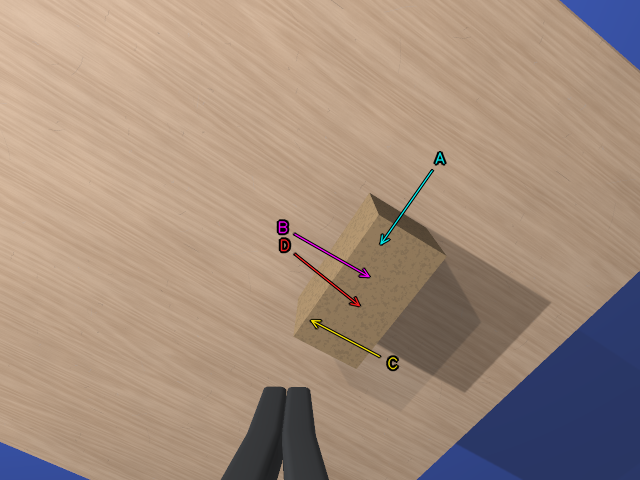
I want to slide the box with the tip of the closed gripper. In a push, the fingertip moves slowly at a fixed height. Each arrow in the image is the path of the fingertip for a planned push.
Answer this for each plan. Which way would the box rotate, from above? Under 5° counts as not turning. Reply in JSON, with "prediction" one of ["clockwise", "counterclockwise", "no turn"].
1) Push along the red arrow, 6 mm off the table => {"prediction": "counterclockwise"}
